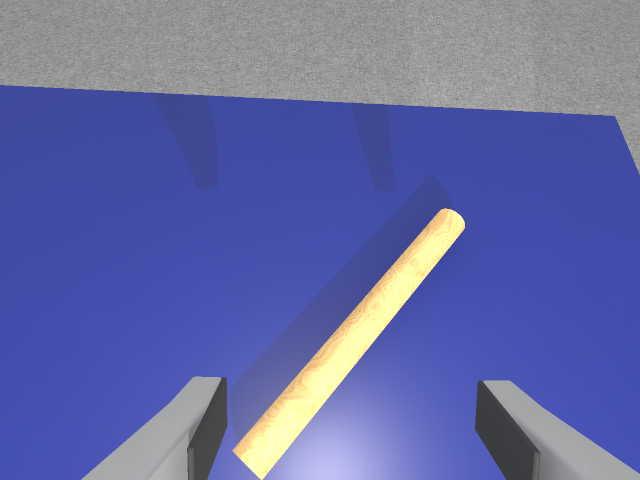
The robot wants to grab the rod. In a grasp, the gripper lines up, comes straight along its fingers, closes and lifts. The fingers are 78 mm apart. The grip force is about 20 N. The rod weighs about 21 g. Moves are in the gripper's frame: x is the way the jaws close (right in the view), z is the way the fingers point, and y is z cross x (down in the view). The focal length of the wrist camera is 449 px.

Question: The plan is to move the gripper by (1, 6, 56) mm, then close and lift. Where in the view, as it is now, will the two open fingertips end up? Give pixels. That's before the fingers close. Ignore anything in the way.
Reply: (255, 352) and (433, 355)

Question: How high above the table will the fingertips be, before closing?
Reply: 19 mm

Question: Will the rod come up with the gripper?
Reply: No

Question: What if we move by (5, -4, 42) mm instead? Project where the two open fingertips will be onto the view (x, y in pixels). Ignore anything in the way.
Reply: (260, 341) and (453, 343)

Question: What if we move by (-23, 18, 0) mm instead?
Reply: (156, 454) and (401, 457)
